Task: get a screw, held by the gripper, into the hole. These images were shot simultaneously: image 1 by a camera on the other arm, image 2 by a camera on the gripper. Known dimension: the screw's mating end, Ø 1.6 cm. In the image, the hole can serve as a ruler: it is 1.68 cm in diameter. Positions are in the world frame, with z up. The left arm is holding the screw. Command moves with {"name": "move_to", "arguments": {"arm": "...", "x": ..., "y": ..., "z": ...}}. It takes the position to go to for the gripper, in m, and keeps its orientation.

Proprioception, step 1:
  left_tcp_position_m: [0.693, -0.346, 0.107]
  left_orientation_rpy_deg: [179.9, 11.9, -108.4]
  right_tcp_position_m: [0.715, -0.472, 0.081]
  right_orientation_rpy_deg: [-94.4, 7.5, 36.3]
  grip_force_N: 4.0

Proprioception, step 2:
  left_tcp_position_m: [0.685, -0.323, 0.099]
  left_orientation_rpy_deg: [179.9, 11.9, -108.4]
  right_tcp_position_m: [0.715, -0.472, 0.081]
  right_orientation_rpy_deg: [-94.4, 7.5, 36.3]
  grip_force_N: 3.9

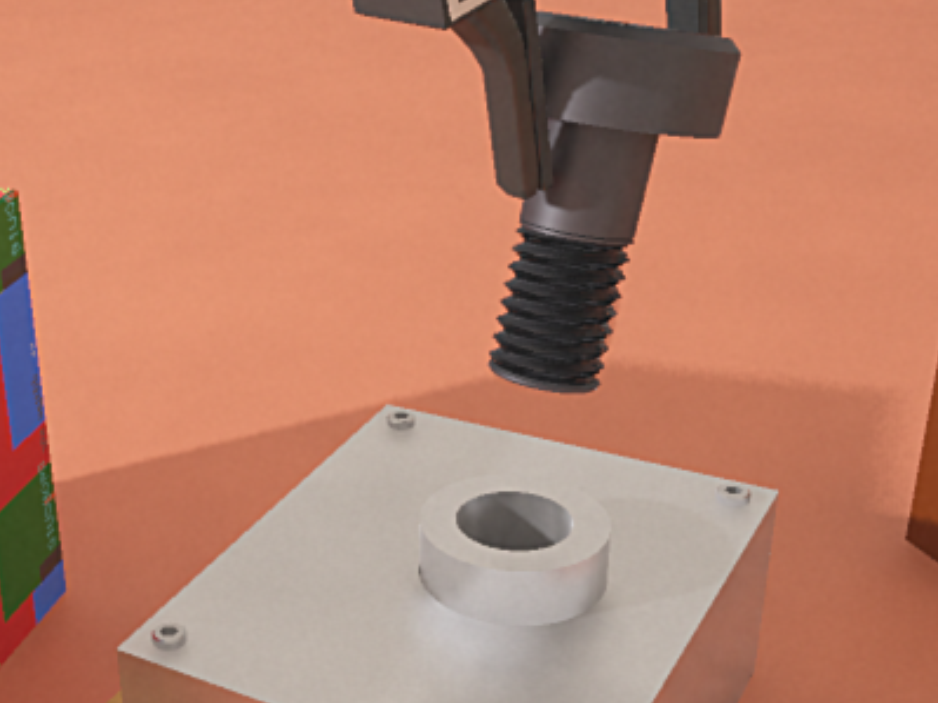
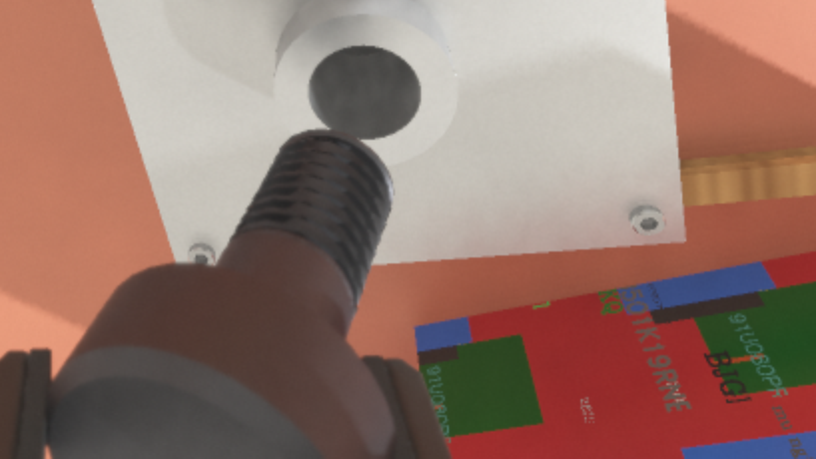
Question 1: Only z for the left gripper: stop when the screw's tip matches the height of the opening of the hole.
{"name": "move_to", "arguments": {"arm": "left", "x": 0.685, "y": -0.323, "z": 0.077}}
